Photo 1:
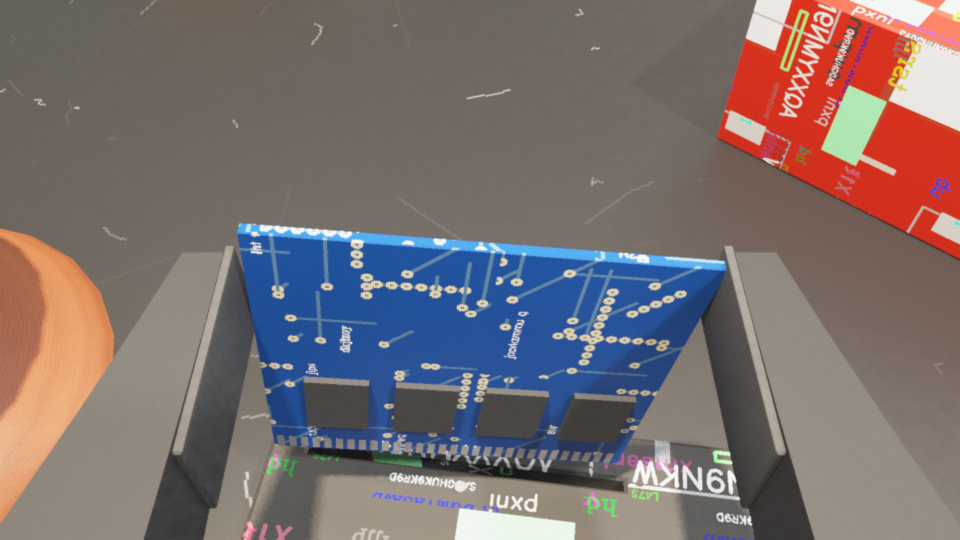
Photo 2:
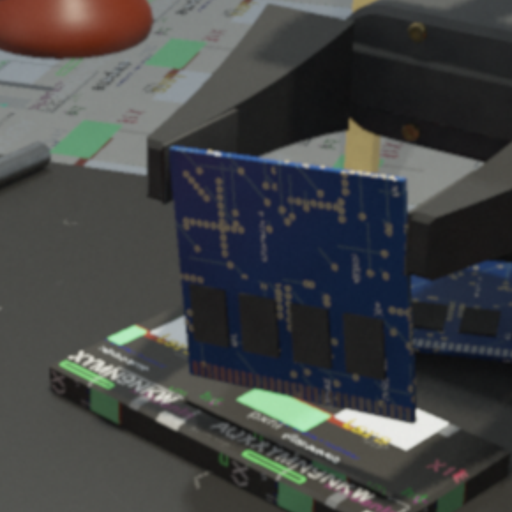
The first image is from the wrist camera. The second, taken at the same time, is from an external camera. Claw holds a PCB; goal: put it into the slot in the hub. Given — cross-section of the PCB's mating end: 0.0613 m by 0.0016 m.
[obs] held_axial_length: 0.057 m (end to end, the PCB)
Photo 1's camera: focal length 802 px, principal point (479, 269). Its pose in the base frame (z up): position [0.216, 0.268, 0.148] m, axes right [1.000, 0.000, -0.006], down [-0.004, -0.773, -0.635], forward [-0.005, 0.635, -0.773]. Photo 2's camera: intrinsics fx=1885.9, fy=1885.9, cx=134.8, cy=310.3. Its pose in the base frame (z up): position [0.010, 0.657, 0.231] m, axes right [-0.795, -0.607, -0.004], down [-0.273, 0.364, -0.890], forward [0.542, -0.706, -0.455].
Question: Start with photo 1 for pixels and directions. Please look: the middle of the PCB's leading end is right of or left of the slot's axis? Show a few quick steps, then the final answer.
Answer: Bottom at (448, 450), slot at (463, 465)
Gap along the axis ≈ 12.2 mm
Pushed straight in, it lands at (451, 480)
Its miss has a component of 13.3 px left
Scale that way ≈ 5.2 px/mm
Offset = 13.3 / 5.2 = 2.6 mm
=> left

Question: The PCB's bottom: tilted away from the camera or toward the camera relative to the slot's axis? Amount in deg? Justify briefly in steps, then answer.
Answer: Bottom at (448, 450)
50 mm back along its center line: (482, 281)
If it were straight, that would be at (435, 275)
The difference has a component of 6.6 px toward the camera
At about 5.94 px/mm, that's 6.6 / 5.94 = 1.1 mm
Its upper end leans asin(1.1 / 50) = 1° that way, so its bottom points away from the camera
=> 1° away

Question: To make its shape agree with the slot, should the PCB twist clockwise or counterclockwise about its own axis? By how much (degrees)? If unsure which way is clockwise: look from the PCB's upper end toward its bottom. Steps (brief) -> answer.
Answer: Across its bottom, its midline runs from (281, 441) to (610, 459)
Matched to the slot, that would run from (286, 421) to (611, 479)
So it's rolled about 8° counterclockwise
=> 8° clockwise

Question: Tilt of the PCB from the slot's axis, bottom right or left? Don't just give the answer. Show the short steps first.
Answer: Bottom at (448, 450)
50 mm back along its center line: (482, 281)
If it were straight, that would be at (435, 275)
The difference has a component of 46.7 px right
At about 7.62 px/mm, that's 46.7 / 7.62 = 6.1 mm
Its upper end leans asin(6.1 / 50) = 7° that way, so its bottom points left
=> left

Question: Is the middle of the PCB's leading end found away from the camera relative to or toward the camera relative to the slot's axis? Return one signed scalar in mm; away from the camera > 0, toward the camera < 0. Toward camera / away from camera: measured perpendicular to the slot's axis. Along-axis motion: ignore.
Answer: -2.8

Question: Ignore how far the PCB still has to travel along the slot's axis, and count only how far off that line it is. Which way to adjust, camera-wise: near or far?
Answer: Far.
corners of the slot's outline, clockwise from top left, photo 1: (312, 442), (621, 479), (621, 490), (309, 452)
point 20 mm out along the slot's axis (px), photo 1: (461, 414)
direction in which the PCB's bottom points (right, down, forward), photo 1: [-0.12, 0.62, 0.78]
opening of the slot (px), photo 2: (281, 445)
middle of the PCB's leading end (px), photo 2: (298, 397)
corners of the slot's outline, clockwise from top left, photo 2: (184, 401), (190, 398), (387, 493), (381, 497)
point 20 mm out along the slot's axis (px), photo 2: (284, 370)
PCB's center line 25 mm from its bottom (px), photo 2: (291, 297)
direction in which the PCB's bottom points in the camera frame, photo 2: [0.09, 0.92, 0.38]
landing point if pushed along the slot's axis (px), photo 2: (297, 443)

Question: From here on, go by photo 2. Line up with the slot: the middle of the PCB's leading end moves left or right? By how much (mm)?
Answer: 3.6 mm left

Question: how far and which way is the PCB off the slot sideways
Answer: 3.6 mm right
